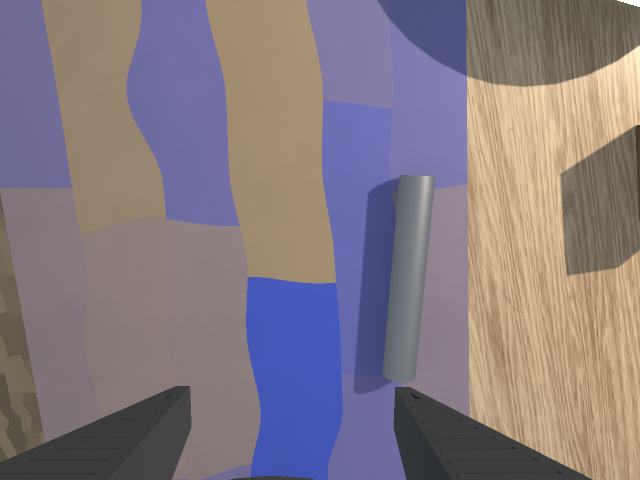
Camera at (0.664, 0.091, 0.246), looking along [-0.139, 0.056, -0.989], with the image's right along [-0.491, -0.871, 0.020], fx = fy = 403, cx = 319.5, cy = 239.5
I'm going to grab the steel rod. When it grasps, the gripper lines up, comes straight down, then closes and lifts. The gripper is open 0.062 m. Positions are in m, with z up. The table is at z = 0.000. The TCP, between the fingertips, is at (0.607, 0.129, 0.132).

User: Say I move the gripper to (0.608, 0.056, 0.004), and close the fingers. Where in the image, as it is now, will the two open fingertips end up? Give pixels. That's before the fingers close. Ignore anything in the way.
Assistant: (355, 233) and (457, 234)

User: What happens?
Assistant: It's held firmly, and lifts cleanly.

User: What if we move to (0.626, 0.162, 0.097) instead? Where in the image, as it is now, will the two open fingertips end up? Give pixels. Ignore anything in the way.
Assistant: (119, 357) and (280, 357)

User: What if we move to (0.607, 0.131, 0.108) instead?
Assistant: (206, 371) and (377, 372)

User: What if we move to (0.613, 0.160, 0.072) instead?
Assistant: (165, 355) and (303, 356)

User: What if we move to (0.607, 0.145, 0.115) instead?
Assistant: (166, 401) and (345, 401)

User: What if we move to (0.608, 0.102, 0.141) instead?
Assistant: (264, 379) and (486, 380)

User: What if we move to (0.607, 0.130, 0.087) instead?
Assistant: (222, 346) and (372, 347)

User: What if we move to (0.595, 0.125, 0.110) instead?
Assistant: (237, 395) and (408, 396)
